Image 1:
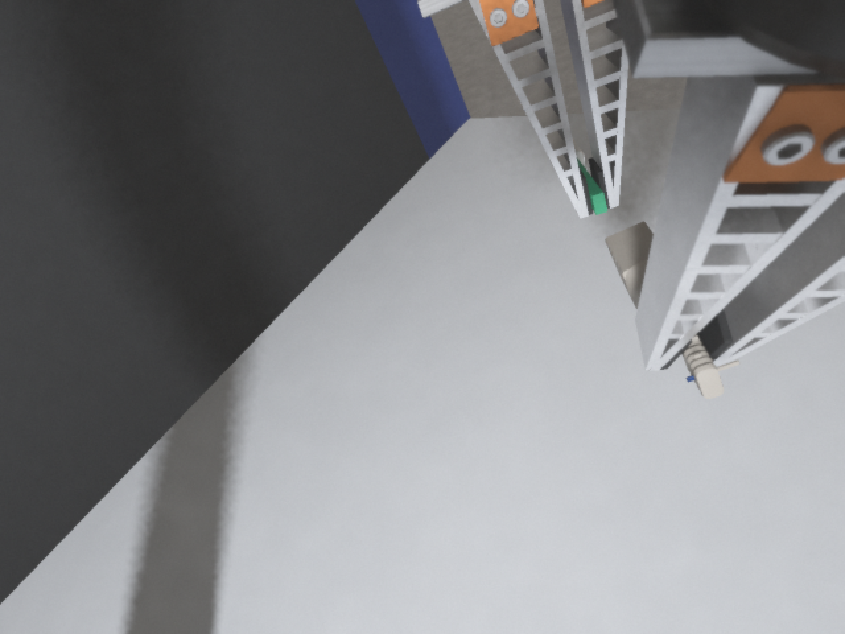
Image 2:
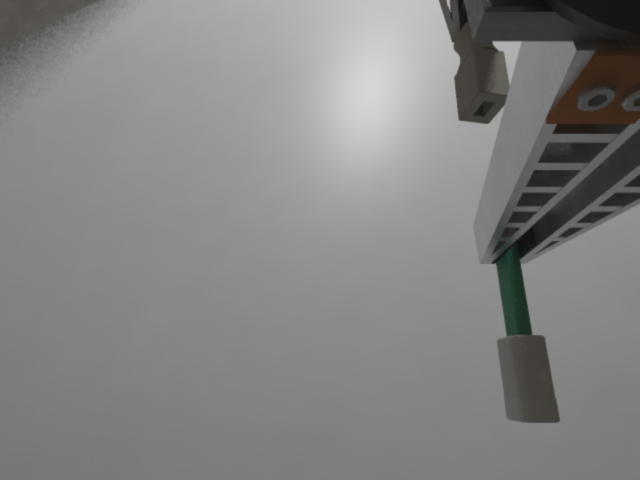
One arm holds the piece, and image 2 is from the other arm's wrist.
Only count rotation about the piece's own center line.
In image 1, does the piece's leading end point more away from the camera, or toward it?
Away
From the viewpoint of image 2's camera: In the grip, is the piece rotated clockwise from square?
Yes
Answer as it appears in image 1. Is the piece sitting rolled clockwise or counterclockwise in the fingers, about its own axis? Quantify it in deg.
Counterclockwise, 28.1°
